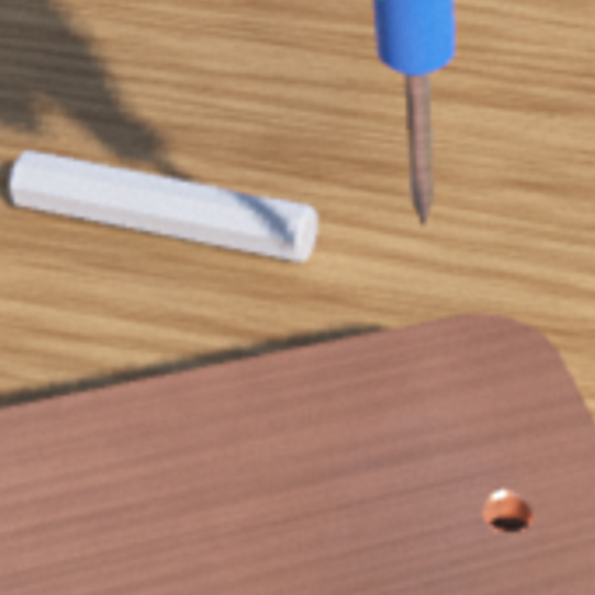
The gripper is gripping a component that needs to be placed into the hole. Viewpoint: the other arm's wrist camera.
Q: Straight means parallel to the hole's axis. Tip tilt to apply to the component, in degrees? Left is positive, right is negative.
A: +2°

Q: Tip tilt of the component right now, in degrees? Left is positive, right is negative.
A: -2°

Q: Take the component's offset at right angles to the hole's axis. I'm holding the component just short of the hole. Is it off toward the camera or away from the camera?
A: It's off away from the camera.

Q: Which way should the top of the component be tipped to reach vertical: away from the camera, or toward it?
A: away

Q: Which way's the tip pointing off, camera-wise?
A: Away from the camera.

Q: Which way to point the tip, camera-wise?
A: Toward the camera.

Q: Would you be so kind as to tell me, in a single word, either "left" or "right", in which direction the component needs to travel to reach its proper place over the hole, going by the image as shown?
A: right

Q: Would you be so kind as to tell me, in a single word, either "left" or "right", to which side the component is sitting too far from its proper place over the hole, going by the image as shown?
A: left

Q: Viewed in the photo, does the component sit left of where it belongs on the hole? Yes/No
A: Yes
